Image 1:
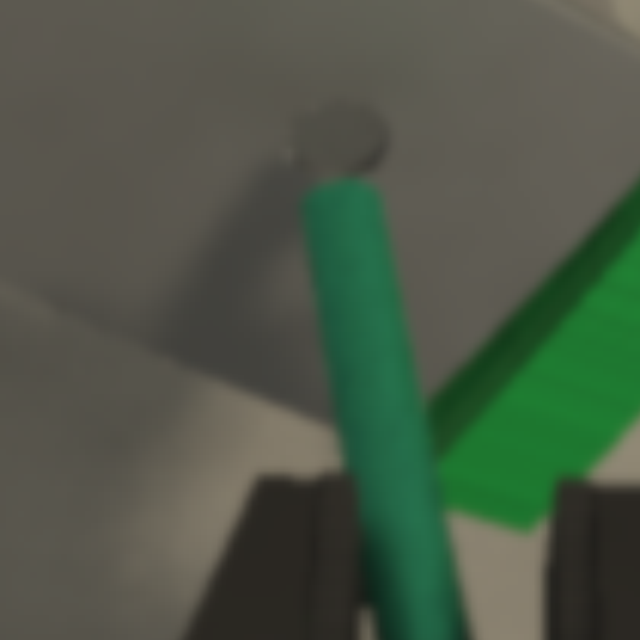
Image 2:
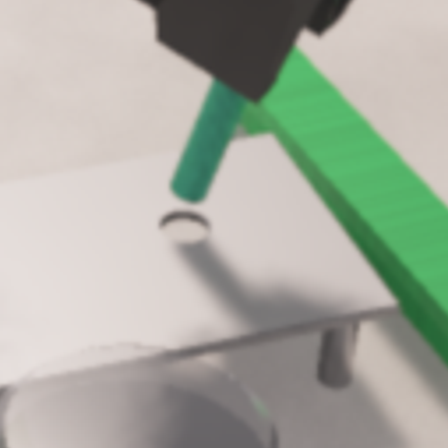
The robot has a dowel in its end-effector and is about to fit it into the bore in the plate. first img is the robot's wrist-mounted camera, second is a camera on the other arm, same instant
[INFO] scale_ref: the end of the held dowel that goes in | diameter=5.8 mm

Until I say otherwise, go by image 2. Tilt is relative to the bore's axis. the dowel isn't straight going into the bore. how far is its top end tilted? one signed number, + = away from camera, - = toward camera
-4°

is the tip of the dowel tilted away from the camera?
yes

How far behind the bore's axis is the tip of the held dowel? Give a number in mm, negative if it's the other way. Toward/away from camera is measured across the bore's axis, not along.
0

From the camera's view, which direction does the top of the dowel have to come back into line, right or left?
Left

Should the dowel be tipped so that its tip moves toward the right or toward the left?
Its tip should move toward the right.

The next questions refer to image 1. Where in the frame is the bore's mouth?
[337, 145]

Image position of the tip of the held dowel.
[341, 204]

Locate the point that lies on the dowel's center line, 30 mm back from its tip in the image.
[416, 605]

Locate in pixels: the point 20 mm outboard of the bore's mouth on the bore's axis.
[358, 340]

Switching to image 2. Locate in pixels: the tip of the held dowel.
[188, 190]

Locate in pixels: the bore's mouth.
[185, 225]

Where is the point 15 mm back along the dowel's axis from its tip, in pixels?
[221, 109]

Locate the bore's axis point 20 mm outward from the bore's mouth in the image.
[193, 108]

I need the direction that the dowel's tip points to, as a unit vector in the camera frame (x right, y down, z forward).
[-0.23, 0.71, 0.67]

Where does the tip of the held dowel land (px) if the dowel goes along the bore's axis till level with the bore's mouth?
[185, 226]

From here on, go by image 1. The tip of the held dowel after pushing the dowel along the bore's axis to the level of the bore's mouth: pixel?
[335, 146]

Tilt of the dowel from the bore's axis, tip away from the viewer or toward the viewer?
toward

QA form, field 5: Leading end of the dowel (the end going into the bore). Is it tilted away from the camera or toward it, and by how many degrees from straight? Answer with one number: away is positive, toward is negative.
-15°
